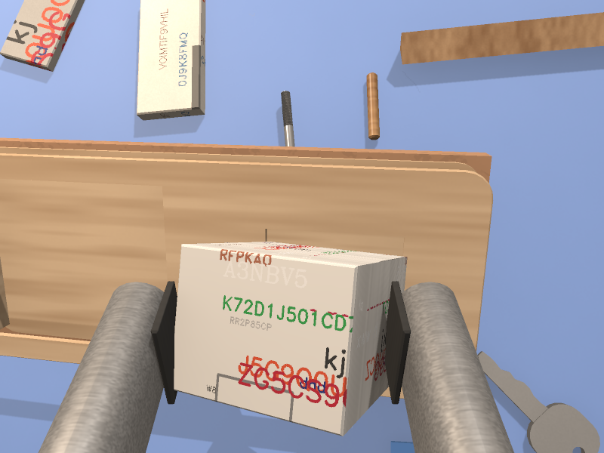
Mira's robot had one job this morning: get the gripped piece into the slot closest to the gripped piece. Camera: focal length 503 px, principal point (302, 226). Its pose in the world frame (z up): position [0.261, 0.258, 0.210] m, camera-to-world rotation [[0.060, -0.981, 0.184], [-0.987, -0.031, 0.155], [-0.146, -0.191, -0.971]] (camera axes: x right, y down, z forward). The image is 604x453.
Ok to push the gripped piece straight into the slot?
Not yet. Swing the gripped piece's rear end 18° right and 10° farther from the camera, pivoting on its leading end. Move the gripped piece 1.5 mm left and 1.0 mm farther from the camera. Then slide it straight in.
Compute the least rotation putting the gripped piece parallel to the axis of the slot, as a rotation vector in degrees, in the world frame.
[14, -14, 6]
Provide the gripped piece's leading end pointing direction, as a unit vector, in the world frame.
[0.18, -0.27, -0.95]
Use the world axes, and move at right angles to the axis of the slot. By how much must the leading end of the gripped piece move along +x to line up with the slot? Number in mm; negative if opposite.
-0.5
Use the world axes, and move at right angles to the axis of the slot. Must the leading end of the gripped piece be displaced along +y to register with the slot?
Yes
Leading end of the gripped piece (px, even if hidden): (330, 305)
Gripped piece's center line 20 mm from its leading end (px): (301, 316)
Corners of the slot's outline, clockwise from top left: (265, 228), (404, 236), (397, 341), (265, 329)
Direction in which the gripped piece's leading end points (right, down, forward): [0.41, 0.01, 0.91]
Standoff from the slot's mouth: 17.9 mm
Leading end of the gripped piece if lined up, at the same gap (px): (324, 307)
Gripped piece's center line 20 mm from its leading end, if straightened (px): (321, 337)
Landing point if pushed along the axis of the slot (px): (336, 283)
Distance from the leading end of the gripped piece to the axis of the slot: 1.7 mm
